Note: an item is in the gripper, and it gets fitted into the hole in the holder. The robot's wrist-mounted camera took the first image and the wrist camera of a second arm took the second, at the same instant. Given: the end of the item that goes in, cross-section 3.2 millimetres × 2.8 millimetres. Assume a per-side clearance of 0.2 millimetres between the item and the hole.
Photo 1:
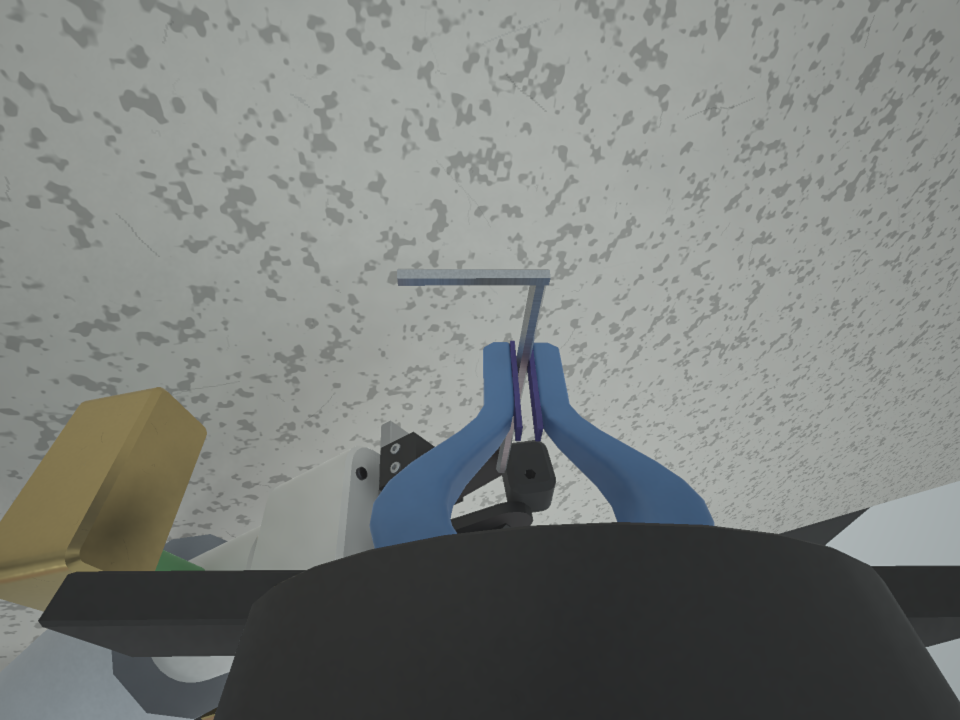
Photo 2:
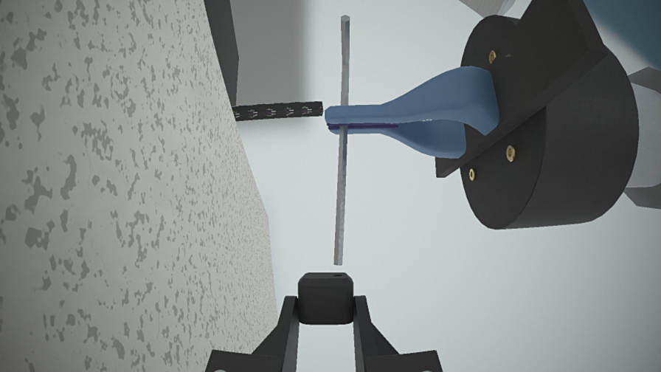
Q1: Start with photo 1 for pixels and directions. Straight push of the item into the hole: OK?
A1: No. Swing the item's back end 5° to the left and 2° further from the camera, pivoting on its tip. Roll it 3° anticlockwise, as seen from its back end. Shift the item 9.2 mm to the right and 2.6 mm further from the camera. Then push it straight in.

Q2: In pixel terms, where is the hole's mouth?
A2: (530, 474)

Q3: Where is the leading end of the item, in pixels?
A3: (501, 469)

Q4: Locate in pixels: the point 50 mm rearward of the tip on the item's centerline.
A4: (523, 358)

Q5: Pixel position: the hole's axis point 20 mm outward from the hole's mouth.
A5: (535, 437)

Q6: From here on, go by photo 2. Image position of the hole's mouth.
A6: (337, 275)

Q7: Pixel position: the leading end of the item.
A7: (338, 264)

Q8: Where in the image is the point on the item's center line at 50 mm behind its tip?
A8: (344, 115)

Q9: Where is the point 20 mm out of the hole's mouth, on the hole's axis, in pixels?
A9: (337, 218)

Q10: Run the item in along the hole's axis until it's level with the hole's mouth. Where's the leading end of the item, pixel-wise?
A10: (338, 281)

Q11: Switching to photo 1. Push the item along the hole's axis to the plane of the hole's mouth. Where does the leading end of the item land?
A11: (500, 478)
